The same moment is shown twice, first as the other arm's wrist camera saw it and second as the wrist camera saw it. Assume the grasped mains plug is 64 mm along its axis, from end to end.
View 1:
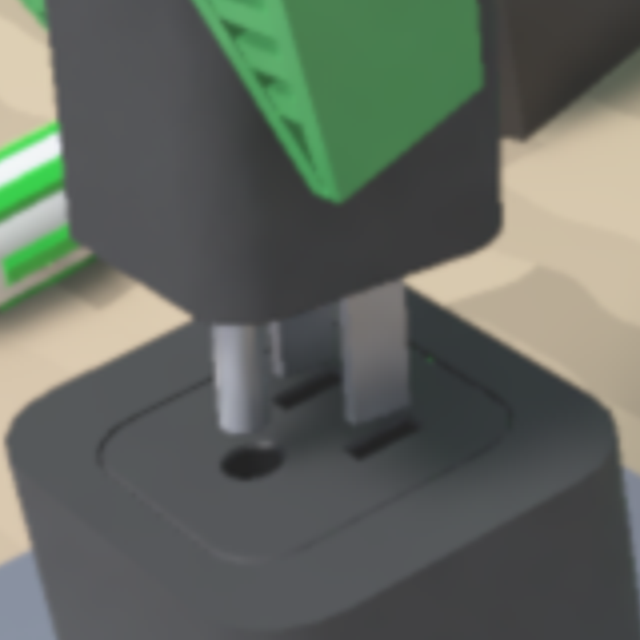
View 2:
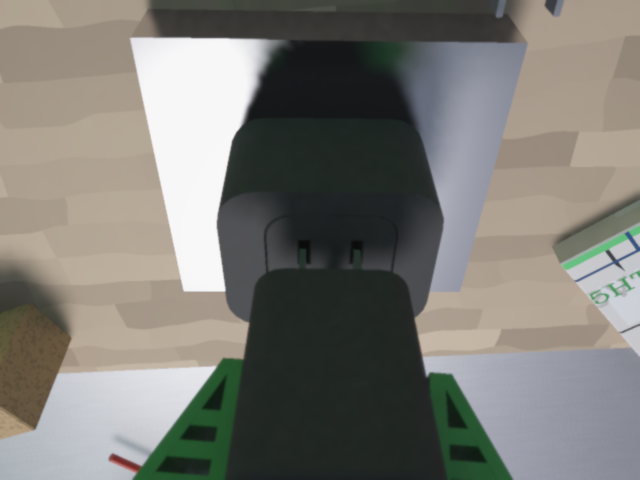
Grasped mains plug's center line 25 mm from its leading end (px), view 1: [280, 170]
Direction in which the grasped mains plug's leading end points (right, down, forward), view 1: [0.03, 0.88, 0.47]
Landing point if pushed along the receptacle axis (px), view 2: [328, 267]
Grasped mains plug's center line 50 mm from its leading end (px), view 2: [332, 456]
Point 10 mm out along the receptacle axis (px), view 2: [330, 297]
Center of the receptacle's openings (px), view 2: [329, 267]
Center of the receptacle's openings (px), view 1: [303, 434]
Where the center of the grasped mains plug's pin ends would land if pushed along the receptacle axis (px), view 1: [302, 433]
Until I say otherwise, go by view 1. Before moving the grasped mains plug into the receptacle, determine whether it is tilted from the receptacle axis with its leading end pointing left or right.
Left
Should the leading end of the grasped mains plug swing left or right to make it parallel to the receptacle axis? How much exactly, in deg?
Right, 6.6 degrees
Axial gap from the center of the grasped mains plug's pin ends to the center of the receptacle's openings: 3 mm
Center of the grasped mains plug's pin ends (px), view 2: [328, 276]
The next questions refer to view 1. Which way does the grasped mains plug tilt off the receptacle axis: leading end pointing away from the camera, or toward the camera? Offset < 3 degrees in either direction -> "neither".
Toward
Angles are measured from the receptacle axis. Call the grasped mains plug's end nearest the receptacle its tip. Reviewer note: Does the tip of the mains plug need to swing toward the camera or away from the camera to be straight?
The tip needs to swing 4.5° away from the camera.
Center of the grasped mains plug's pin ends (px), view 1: [296, 407]
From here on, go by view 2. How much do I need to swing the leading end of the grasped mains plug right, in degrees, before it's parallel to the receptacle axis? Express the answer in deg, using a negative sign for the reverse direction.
-0.5
